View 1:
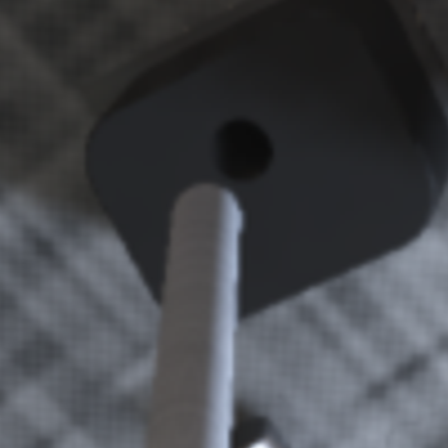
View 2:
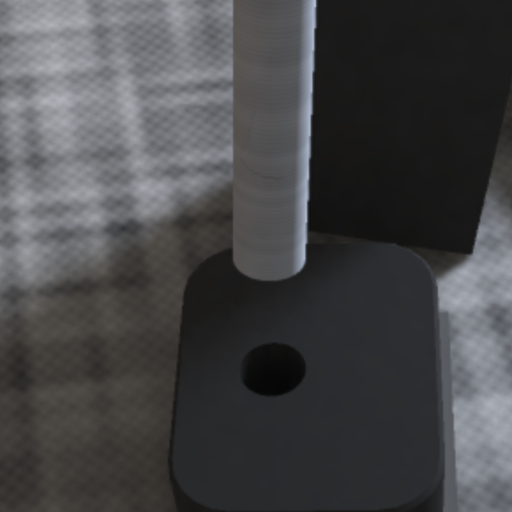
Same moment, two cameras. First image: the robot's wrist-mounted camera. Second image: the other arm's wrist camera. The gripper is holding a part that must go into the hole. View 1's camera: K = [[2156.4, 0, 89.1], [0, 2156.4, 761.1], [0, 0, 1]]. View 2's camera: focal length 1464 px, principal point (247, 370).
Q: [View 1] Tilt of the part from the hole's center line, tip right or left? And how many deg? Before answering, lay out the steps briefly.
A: Tip at (206, 216)
50 mm back along its center line: (193, 363)
If it were straight, that would be at (107, 364)
The difference has a component of 84.5 px right
At about 8.44 px/mm, that's 84.5 / 8.44 = 10.0 mm
Its rear end leans asin(10.0 / 50) = 12° that way, so its tip points left
So: 12° left
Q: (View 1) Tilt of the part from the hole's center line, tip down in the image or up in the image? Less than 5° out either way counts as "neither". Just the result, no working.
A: neither
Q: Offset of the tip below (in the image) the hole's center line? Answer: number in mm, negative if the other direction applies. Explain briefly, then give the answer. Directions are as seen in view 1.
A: Tip at (206, 216), hole at (241, 150)
Gap along the axis ≈ 23.3 mm
Pushed straight in, it lands at (243, 160)
Its miss has a component of 9.4 px down in the image
Scale that way ≈ 6.89 px/mm
Offset = 9.4 / 6.89 = 1.4 mm
So: 1.4
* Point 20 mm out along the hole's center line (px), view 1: (209, 197)
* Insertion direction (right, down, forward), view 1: [0.27, -0.54, 0.79]
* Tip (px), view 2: (269, 258)
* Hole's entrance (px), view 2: (272, 369)
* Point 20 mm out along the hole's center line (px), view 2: (260, 273)
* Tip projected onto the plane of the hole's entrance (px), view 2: (282, 371)
